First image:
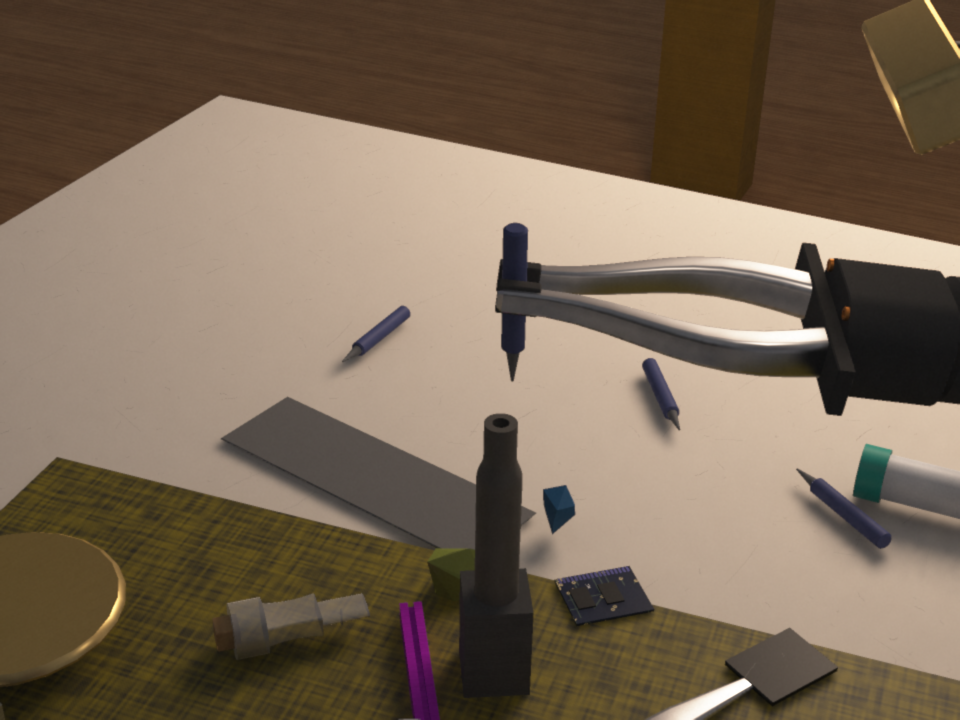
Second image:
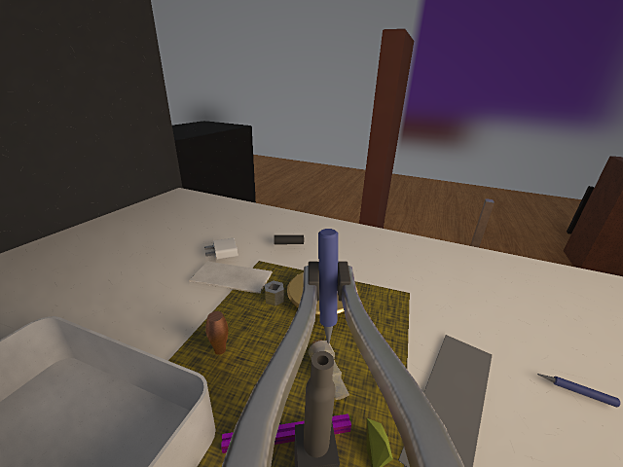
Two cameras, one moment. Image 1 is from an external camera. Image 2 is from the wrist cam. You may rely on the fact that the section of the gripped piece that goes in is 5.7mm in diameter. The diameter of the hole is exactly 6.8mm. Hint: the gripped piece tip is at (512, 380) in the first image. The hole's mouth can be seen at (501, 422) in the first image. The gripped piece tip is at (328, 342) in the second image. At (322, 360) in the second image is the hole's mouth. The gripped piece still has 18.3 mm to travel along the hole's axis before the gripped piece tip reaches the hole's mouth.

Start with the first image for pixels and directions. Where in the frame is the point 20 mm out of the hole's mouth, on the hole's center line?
(502, 379)
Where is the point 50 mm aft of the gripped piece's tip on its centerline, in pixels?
(514, 269)
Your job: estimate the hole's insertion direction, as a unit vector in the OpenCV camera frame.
[-0.02, 0.85, 0.53]
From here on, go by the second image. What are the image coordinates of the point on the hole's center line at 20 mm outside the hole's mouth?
(324, 335)
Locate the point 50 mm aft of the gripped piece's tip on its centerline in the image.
(328, 265)
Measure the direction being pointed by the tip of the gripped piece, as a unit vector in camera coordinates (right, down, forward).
[0.03, 0.89, 0.45]
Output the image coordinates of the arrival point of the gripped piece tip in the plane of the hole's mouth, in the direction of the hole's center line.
(326, 365)
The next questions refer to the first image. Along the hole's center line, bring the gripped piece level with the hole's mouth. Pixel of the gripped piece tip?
(511, 420)
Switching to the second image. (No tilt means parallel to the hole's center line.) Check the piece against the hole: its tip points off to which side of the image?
Right
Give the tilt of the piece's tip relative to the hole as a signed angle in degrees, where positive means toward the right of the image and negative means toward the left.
+3.7°
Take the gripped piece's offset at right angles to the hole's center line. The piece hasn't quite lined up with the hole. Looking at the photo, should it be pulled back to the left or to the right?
It should be pulled back to the left.
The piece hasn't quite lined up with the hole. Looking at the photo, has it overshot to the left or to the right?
It has overshot to the right.
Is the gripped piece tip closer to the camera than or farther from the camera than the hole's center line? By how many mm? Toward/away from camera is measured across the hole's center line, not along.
closer, 4 mm
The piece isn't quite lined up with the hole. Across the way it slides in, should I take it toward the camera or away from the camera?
away
